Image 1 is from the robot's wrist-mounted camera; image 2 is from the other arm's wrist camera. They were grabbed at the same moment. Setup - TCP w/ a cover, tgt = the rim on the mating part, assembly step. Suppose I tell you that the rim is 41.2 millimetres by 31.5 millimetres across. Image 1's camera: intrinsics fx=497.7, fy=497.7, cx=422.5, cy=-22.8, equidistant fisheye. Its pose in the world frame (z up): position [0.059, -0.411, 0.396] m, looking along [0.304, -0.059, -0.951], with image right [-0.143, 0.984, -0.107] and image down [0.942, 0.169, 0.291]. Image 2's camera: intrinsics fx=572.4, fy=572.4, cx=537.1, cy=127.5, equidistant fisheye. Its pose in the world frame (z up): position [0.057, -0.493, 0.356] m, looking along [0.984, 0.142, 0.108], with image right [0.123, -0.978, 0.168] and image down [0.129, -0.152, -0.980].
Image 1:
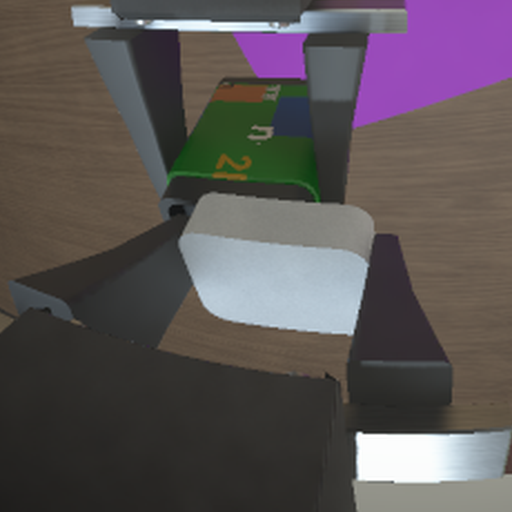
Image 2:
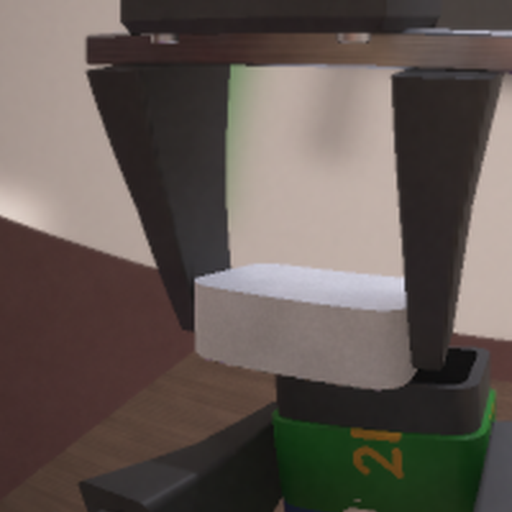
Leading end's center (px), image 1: (289,247)
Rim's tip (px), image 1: (238,245)
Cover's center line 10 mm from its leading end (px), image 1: (281,276)
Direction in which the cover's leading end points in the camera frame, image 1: [-0.01, -0.29, 0.96]
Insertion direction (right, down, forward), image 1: [-0.06, -0.32, 0.95]
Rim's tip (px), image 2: (387,361)
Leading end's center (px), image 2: (318,351)
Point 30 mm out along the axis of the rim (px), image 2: (385,220)
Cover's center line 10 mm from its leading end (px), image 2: (317,306)
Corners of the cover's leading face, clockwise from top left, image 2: (183,354), (261,319), (436,342), (402,394)
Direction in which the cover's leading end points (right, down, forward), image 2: [-0.05, 0.99, -0.10]
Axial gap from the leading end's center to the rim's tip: 1.6 mm
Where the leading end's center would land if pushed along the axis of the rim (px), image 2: (318,358)
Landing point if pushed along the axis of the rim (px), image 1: (290,243)
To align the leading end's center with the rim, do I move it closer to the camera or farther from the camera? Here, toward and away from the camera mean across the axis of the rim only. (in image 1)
Farther
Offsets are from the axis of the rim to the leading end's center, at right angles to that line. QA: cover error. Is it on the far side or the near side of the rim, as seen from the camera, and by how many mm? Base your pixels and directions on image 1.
Near side, 7.0 mm
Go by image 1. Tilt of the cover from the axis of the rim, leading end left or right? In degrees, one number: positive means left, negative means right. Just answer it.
-3
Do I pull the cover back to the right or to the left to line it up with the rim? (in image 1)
left
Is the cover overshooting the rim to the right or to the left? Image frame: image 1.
right
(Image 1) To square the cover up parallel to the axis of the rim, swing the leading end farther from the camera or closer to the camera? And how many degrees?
1 deg closer
